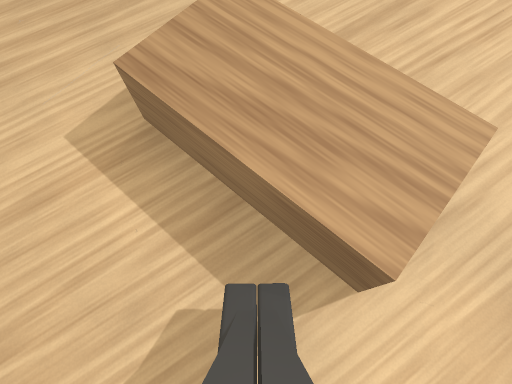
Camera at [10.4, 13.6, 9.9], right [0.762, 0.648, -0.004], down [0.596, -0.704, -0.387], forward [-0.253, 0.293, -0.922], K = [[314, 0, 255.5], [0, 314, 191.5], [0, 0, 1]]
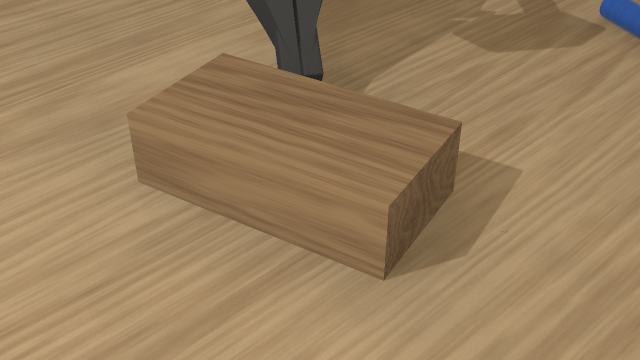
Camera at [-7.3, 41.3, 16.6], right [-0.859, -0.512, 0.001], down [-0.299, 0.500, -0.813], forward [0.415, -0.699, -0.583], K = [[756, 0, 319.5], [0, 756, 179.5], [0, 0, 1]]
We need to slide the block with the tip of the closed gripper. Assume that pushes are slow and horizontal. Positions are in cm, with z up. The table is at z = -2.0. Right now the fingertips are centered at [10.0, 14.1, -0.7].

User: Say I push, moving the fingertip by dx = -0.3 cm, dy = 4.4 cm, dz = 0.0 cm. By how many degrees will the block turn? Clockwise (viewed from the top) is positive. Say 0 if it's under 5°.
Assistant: -18

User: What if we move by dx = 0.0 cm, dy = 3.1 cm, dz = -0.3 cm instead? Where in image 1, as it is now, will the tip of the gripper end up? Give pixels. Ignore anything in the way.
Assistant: [313, 233]

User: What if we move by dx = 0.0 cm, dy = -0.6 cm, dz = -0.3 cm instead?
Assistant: [245, 317]

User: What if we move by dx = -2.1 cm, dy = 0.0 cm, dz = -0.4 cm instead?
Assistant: [211, 262]

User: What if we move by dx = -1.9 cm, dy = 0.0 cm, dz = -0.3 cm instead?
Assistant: [214, 265]

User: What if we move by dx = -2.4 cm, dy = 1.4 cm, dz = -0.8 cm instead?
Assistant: [231, 230]
